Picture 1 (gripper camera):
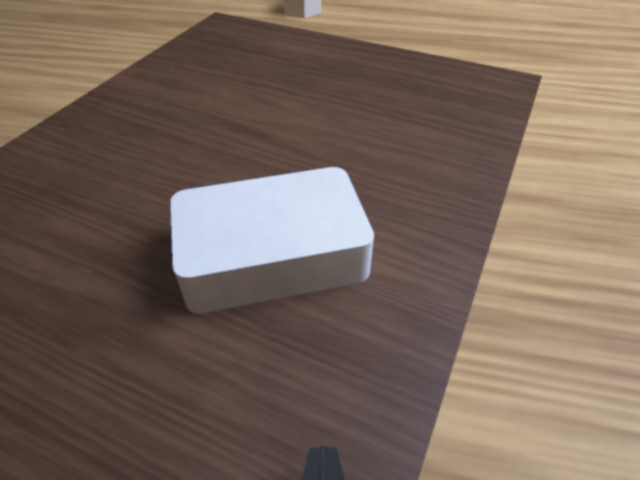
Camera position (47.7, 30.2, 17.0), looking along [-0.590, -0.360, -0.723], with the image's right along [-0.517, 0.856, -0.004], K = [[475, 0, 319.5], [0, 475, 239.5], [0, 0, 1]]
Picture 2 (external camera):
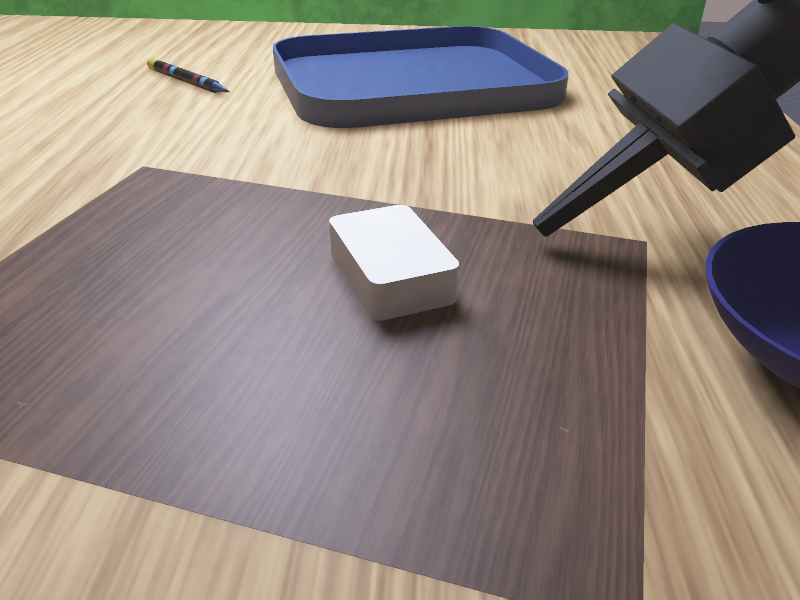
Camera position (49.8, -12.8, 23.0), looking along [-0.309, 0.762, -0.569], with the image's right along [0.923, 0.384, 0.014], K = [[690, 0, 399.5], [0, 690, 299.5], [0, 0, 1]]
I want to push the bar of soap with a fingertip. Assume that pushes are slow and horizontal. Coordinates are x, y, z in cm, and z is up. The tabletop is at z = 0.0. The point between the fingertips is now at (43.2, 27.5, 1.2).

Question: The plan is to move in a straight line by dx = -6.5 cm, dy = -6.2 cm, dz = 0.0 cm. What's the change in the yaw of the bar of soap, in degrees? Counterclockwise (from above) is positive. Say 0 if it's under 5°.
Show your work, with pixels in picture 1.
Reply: The push goes from (323, 463) to (278, 256).
In picture 1, it goes mostly up.
The center of mass is at (270, 235).
The push's line passes through the center of mass.
Pushing up, through the center of mass, slides it with almost no turn.
Answer: 0

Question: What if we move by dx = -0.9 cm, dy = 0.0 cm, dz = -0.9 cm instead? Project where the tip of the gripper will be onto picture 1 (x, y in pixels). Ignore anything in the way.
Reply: (336, 449)

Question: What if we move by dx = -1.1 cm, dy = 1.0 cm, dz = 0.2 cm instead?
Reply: (368, 445)
